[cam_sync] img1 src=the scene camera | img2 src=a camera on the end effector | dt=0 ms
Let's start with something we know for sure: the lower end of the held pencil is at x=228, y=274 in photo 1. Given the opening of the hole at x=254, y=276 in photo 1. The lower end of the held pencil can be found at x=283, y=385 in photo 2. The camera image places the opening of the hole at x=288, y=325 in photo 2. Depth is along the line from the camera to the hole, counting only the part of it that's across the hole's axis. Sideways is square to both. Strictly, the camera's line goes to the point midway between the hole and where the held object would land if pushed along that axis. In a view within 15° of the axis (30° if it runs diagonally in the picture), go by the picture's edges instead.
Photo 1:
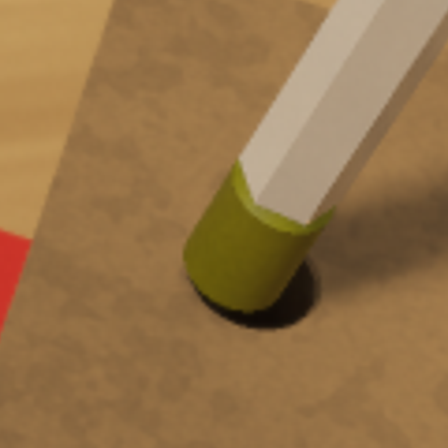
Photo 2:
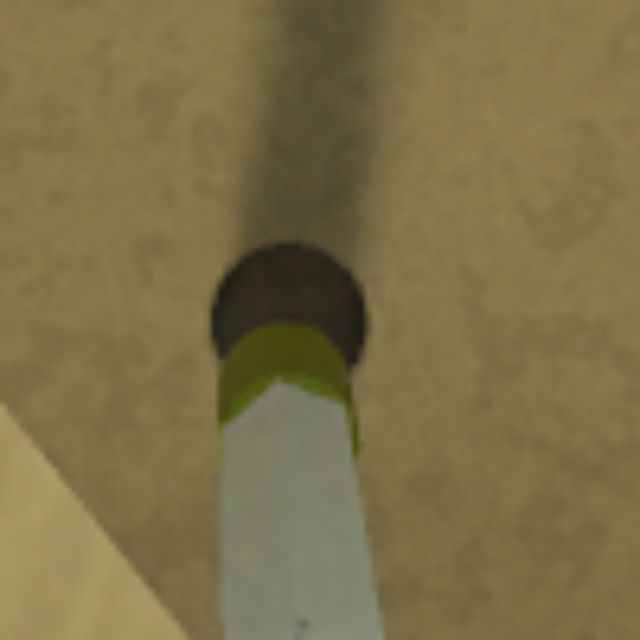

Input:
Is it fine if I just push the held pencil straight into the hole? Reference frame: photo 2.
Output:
Not yet. Swing the held pencil's tail end 5° left and 6° away from the camera, pivoting on its leading end. Shift the held pencil 2.9 mm towards the camera. Then push it straight in.
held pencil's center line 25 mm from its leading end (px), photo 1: x=360, y=70
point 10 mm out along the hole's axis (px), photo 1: x=287, y=192
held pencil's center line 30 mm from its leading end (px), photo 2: x=300, y=586
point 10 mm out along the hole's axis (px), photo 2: x=274, y=393
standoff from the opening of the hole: 1.7 mm
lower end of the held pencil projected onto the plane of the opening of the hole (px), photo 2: x=285, y=374
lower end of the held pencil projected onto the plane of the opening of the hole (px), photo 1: x=223, y=289
